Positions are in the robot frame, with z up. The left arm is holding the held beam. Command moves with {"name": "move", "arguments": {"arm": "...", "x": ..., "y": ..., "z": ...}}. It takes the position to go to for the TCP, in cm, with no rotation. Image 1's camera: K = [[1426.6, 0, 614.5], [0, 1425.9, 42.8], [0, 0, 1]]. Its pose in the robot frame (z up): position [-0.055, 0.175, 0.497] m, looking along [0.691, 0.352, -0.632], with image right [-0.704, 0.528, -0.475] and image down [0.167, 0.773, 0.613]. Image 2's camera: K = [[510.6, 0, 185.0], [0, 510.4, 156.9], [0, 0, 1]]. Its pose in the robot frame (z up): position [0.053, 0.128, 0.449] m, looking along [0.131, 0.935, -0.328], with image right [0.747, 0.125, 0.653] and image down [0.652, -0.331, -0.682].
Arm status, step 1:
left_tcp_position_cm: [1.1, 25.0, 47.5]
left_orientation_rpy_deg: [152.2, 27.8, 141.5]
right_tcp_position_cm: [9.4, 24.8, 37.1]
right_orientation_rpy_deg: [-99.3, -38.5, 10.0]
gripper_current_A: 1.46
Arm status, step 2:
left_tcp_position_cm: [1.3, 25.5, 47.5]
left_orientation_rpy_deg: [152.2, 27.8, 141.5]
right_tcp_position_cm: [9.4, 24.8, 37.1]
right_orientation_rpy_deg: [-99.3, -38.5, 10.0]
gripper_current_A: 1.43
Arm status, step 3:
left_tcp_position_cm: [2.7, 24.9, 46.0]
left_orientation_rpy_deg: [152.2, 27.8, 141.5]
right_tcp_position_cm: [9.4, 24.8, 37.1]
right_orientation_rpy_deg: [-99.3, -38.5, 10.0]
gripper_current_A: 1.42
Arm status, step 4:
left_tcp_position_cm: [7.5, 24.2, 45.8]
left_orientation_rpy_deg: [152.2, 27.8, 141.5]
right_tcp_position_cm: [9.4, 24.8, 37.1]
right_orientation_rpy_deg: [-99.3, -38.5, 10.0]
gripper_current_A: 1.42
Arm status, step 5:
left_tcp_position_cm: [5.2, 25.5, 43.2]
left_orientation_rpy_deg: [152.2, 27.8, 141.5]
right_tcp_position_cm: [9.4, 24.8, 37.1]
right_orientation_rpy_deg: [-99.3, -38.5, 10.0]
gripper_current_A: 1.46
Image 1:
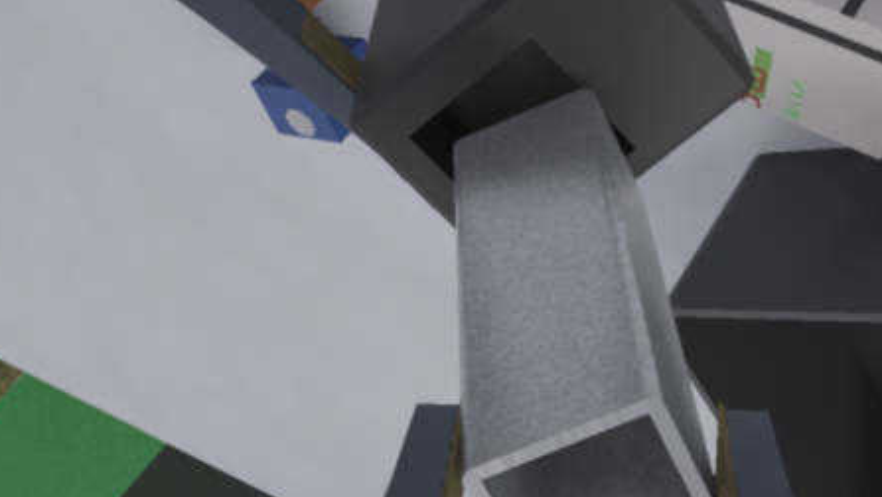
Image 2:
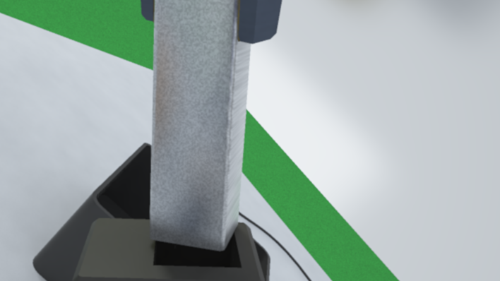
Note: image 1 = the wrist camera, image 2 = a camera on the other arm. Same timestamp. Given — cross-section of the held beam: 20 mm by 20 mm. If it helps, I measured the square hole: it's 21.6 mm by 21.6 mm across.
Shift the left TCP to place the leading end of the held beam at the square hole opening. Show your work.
Now at [5.2, 25.5, 43.2]
Move by [0.2, -0.5, -0.1]
x: 5.2 + 0.2 = 5.4
y: 25.5 - 0.5 = 25.0
z: 43.2 - 0.1 = 43.1
Answer: {"name": "move", "arguments": {"arm": "left", "x": 5.4, "y": 25.0, "z": 43.1}}
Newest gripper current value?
1.46 A
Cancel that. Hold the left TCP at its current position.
{"name": "move", "arguments": {"arm": "left", "x": 5.2, "y": 25.5, "z": 43.2}}
